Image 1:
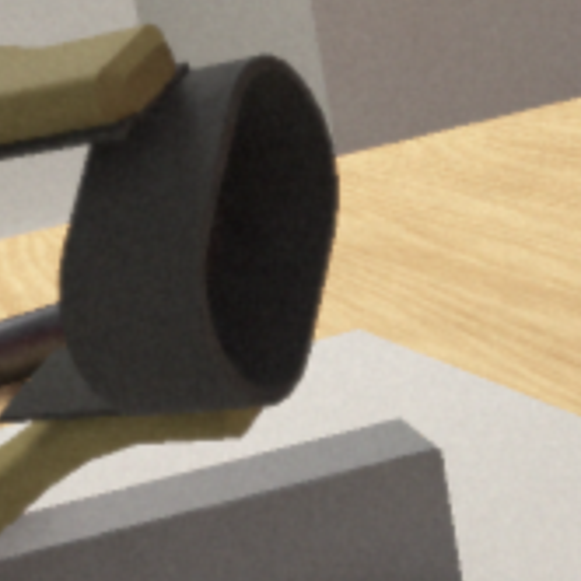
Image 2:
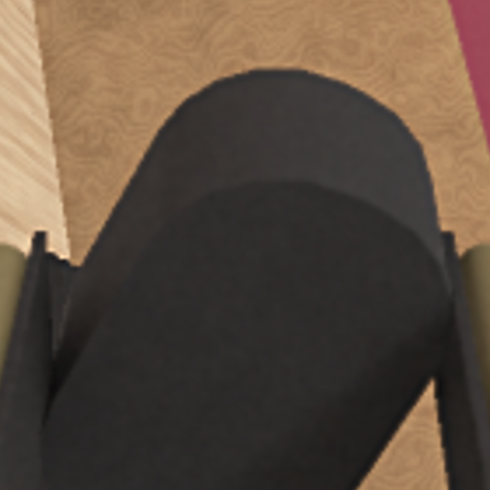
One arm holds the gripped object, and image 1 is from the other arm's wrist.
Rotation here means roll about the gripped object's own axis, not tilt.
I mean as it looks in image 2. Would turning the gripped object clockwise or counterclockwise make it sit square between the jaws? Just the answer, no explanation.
Counterclockwise
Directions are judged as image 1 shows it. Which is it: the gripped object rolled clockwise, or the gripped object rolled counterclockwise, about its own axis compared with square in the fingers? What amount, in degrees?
Counterclockwise, 28 deg
